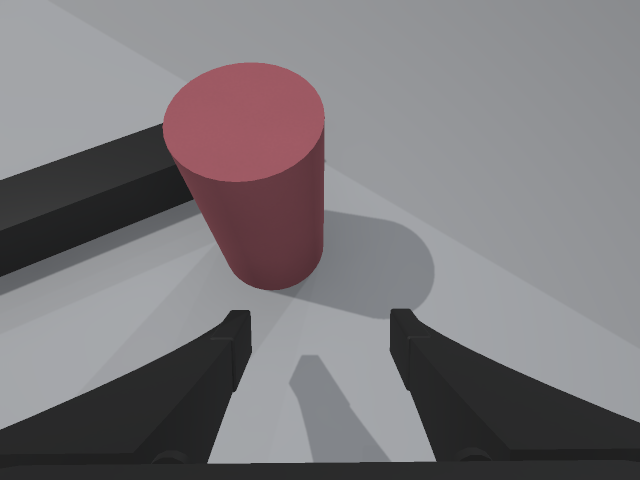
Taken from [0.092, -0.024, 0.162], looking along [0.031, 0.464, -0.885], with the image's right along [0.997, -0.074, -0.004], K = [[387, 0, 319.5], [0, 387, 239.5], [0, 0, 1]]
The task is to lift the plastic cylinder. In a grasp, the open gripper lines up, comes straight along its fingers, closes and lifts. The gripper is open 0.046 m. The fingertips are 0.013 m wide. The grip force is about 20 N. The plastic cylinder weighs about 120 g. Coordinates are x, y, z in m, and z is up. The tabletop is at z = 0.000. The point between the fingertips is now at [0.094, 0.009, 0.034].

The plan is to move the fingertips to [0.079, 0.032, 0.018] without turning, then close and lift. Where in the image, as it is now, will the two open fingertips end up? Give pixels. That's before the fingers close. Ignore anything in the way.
[221, 287] and [337, 286]

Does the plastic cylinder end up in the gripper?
No.

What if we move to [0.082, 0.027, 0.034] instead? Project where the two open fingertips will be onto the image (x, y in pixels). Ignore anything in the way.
[218, 285] and [348, 284]

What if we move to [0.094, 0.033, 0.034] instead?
[252, 267] and [379, 266]
